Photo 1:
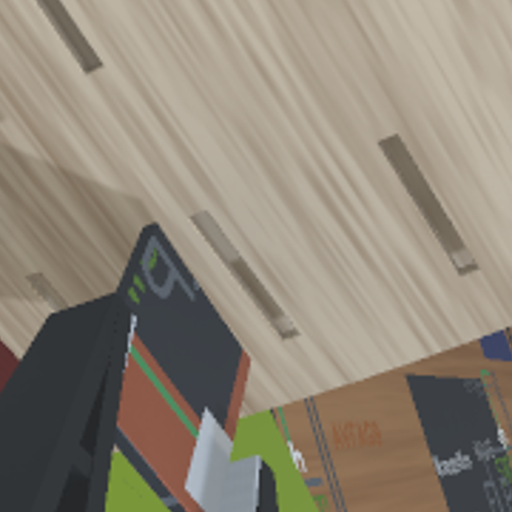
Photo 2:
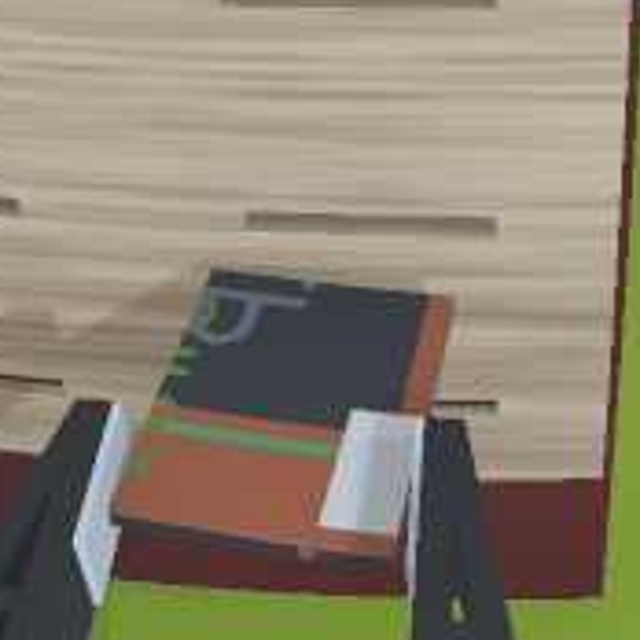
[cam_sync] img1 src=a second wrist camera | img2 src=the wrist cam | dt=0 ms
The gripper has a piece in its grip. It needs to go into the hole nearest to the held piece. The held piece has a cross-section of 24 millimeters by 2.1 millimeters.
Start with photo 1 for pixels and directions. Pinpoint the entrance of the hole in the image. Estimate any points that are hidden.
(245, 279)
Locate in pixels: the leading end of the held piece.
(198, 295)
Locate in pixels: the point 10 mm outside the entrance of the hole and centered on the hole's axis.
(240, 332)
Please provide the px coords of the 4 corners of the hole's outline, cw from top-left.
(188, 218), (206, 211), (299, 334), (282, 340)
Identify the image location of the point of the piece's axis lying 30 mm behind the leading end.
(148, 458)
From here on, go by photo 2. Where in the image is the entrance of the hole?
(369, 226)
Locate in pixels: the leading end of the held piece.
(332, 289)
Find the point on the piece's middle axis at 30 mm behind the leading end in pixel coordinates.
(252, 525)
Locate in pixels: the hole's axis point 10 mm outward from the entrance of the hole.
(361, 294)
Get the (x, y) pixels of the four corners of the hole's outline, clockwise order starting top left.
(244, 212), (495, 217), (495, 238), (247, 232)
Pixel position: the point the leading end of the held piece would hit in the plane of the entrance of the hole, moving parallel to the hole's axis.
(336, 259)
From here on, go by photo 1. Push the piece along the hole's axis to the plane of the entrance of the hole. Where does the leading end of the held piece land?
(202, 272)
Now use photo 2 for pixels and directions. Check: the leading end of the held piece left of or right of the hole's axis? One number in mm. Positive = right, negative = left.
-2.8
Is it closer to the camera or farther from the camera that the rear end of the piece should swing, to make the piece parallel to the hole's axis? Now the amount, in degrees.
Closer, 2 degrees
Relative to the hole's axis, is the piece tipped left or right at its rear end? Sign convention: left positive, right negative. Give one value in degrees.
7
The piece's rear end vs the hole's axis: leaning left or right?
Left
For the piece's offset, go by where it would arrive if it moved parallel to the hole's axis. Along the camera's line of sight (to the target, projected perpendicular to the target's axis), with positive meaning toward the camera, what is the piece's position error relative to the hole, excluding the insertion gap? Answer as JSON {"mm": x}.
{"mm": -5.0}
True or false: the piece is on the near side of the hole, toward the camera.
False
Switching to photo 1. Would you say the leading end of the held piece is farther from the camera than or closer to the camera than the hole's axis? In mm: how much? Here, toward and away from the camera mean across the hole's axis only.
Closer, 0.2 mm
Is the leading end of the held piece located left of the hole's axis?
Yes
